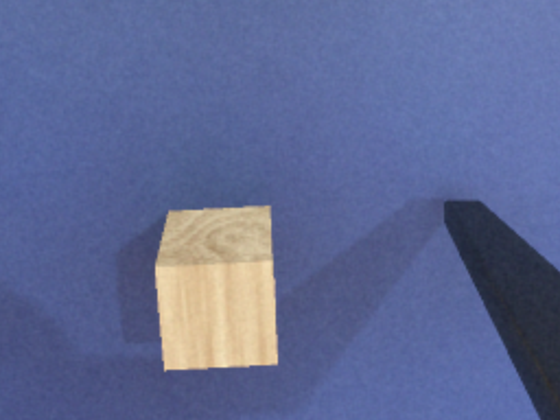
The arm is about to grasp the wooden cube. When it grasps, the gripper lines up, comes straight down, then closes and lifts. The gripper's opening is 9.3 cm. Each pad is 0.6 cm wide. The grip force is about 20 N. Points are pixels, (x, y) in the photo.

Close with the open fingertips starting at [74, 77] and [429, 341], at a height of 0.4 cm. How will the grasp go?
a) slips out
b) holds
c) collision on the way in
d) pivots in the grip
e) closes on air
a
